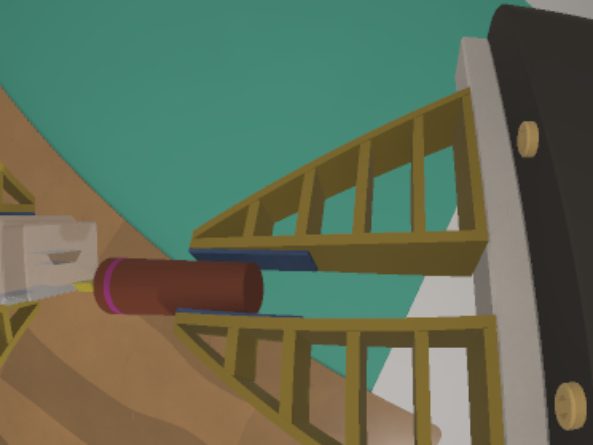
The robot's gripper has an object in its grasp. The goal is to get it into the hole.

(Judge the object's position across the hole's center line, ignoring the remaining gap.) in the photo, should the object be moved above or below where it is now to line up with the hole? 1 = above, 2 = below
1
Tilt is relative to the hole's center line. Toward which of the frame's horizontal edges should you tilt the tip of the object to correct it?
Toward the top edge
